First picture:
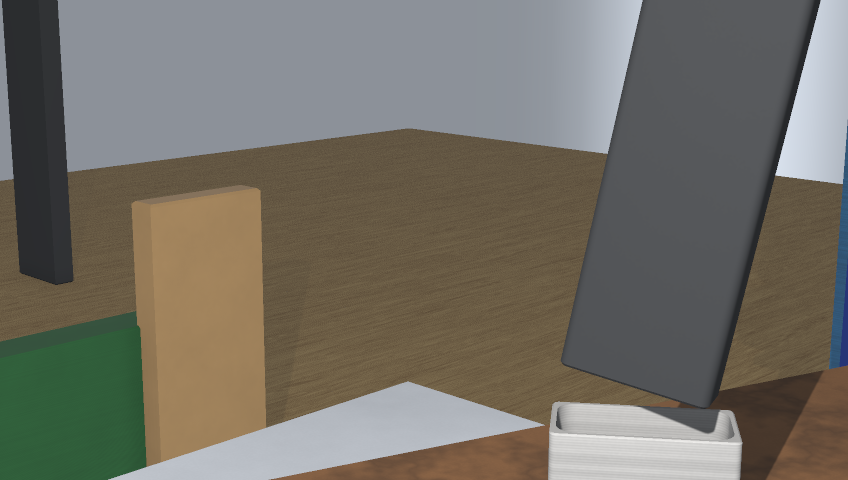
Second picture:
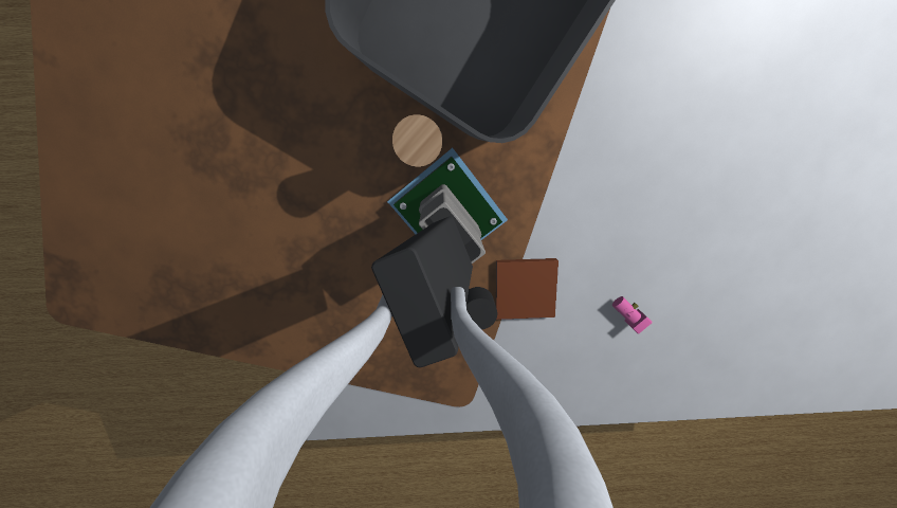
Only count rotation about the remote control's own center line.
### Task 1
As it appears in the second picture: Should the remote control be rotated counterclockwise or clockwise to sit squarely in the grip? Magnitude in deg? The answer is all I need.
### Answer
Clockwise, 22.3°
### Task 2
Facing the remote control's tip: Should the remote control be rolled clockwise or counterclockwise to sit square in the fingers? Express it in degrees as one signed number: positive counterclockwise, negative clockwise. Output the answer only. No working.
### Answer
22.3
